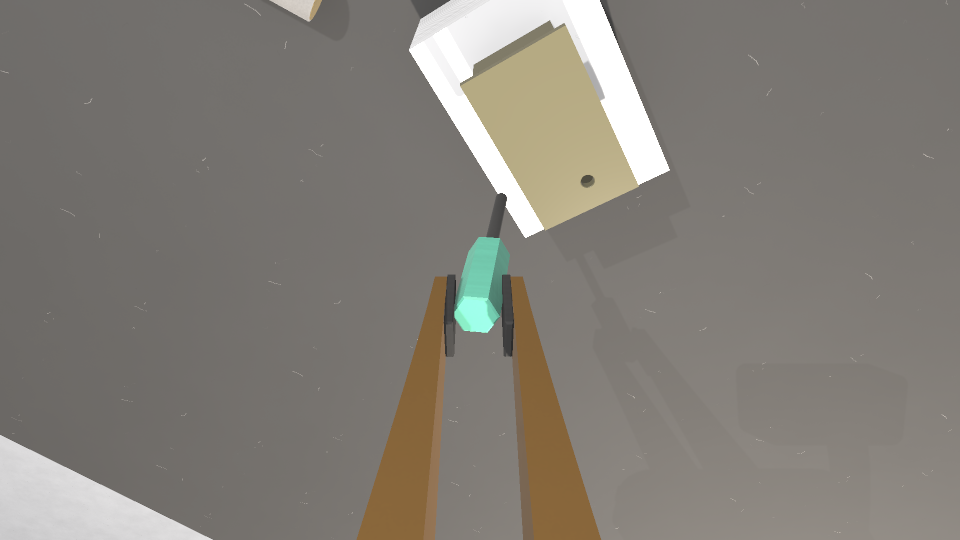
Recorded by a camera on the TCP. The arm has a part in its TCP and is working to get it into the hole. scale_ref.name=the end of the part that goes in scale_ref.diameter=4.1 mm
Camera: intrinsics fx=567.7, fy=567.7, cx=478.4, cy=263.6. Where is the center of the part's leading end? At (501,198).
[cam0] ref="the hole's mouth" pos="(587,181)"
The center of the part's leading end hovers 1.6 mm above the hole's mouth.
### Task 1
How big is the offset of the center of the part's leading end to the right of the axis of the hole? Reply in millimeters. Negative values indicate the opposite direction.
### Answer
-30.5
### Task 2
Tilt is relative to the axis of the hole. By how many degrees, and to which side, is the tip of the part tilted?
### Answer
6.2° to the right
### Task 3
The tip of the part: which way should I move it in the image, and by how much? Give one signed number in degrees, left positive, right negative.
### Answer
6.2°
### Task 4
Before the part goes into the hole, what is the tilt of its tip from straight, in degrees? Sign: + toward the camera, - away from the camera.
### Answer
-5.3°
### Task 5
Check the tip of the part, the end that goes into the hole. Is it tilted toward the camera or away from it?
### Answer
Away from it
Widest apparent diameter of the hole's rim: 14 px
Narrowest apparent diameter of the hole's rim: 12 px
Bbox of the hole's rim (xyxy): [580, 175, 594, 187]
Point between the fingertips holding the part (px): (478,290)
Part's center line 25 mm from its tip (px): (494,231)
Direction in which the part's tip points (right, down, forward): [0.13, -0.52, 0.85]
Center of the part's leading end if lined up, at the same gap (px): (588,183)
